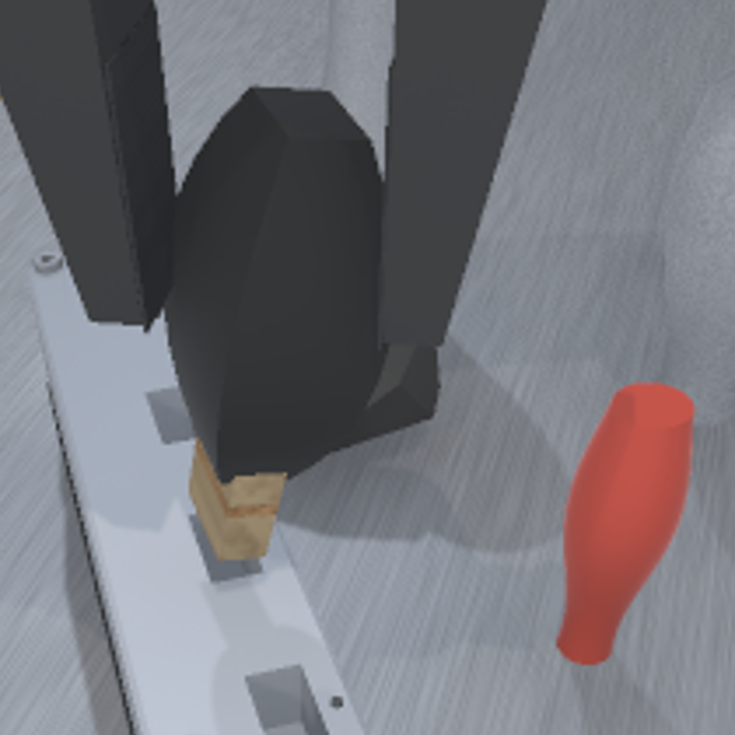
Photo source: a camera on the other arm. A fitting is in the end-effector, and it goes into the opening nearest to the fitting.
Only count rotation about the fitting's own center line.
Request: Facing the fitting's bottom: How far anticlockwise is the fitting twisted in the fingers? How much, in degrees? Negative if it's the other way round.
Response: -32
